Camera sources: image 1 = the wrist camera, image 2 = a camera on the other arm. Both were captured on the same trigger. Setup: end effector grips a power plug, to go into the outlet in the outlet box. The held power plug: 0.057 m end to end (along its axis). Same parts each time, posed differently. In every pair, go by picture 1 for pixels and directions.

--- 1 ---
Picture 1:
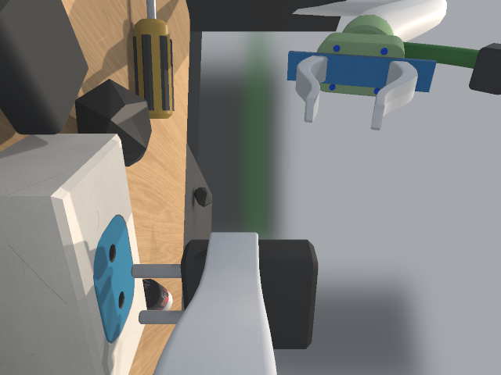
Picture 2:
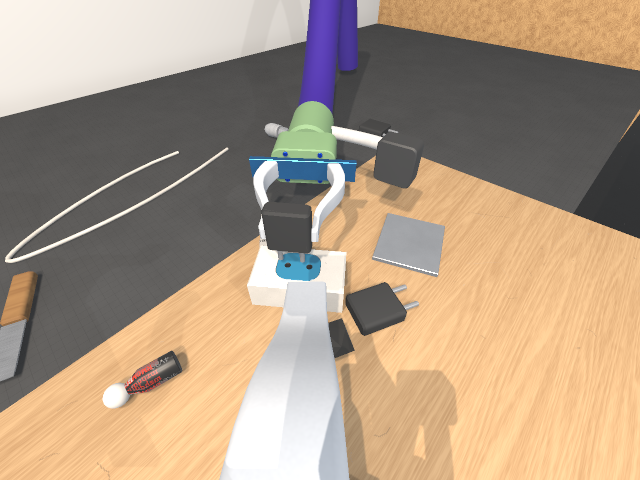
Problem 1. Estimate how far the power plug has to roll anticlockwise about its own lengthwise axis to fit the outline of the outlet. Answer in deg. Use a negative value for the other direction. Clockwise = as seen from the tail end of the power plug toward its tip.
1.3

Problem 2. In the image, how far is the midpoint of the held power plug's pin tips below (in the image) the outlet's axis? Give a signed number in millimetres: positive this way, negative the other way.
5.4

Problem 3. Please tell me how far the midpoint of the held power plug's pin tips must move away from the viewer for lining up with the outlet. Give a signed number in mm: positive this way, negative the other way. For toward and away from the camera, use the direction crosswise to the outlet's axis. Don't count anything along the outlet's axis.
-2.8
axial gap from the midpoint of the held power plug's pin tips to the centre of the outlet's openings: 5.9 mm

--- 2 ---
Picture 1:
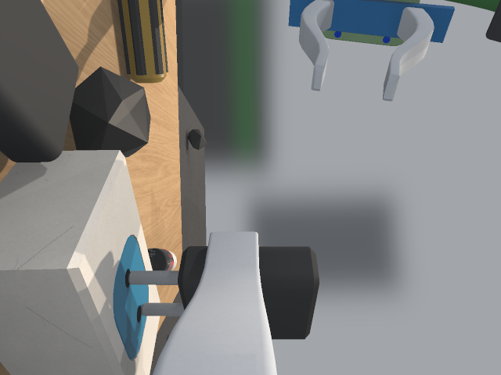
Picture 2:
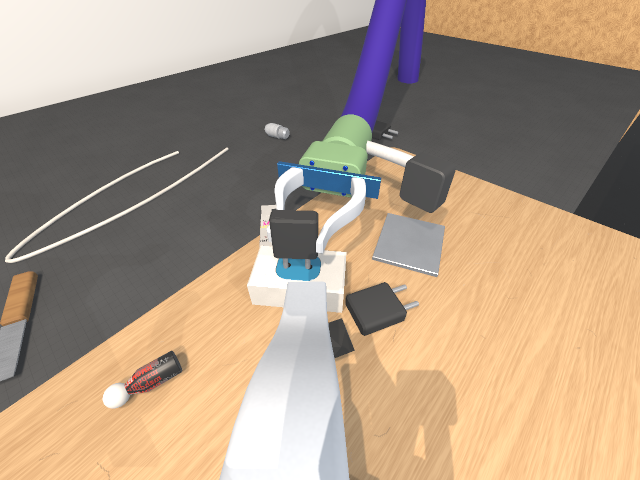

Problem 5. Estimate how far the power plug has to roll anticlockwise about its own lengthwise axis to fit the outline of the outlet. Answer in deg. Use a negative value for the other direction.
-4.5

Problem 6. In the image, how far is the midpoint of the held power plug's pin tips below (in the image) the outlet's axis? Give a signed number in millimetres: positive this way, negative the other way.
-0.8

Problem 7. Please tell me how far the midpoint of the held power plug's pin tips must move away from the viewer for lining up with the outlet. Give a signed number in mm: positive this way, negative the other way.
-2.1
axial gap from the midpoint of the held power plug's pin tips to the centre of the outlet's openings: 0.4 mm

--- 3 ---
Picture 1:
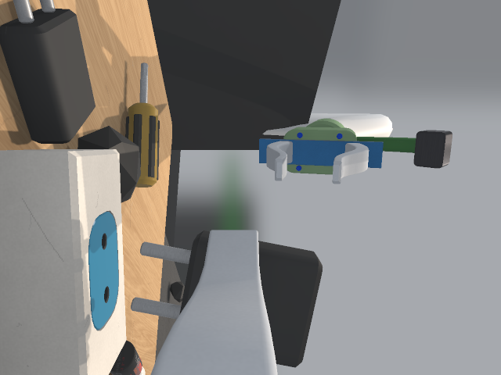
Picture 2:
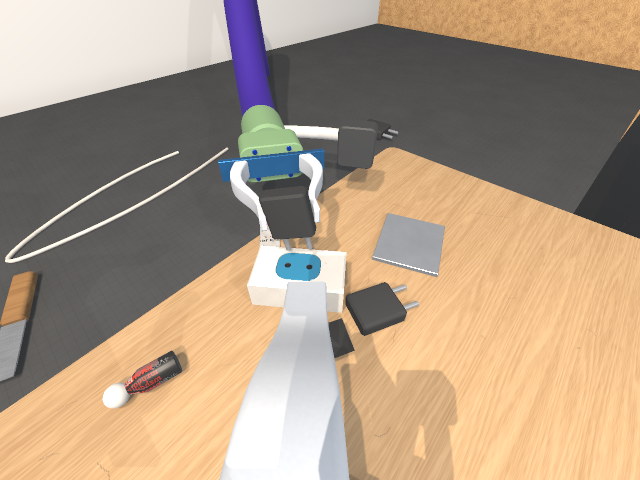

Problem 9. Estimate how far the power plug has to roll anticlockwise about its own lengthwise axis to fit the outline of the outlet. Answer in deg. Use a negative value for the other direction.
-0.1

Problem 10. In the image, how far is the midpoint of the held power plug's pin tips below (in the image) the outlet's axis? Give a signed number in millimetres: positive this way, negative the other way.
2.8

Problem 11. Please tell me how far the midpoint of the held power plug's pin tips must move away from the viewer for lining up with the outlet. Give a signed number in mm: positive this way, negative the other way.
8.4
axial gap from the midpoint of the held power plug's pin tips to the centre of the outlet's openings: 12.7 mm
